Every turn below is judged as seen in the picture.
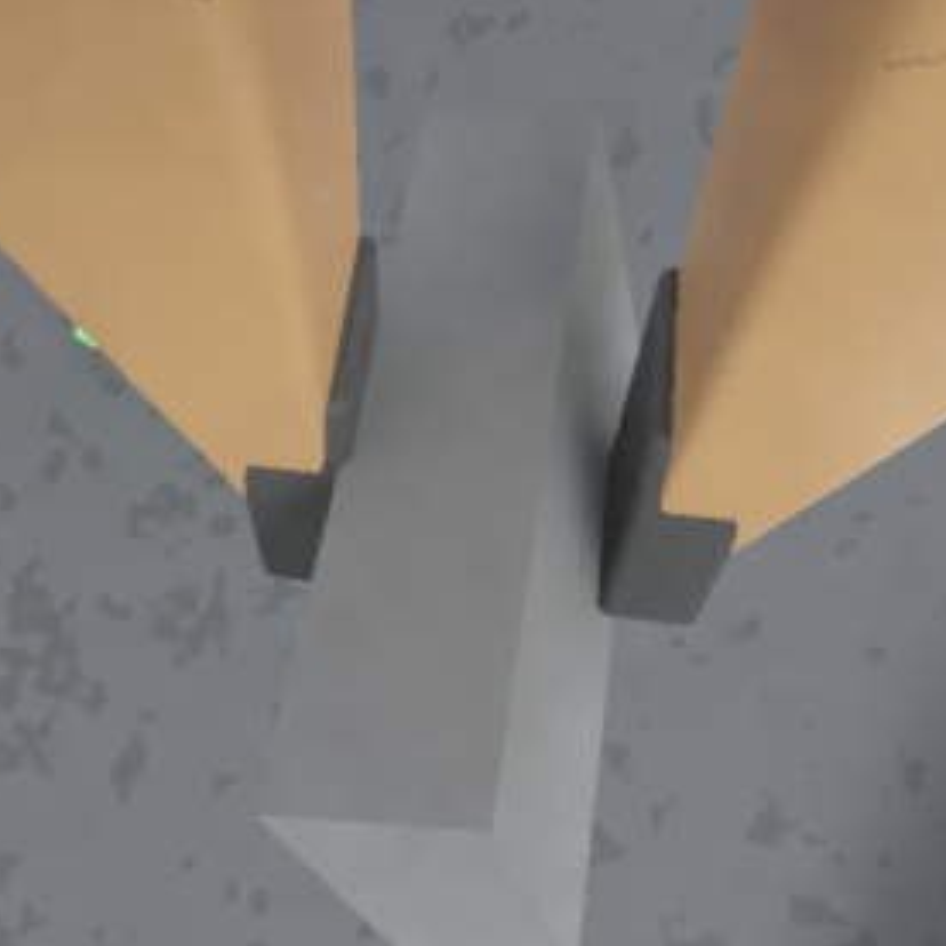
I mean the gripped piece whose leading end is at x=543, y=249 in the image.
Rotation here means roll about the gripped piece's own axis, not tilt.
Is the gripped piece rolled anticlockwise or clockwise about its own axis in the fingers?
Anticlockwise
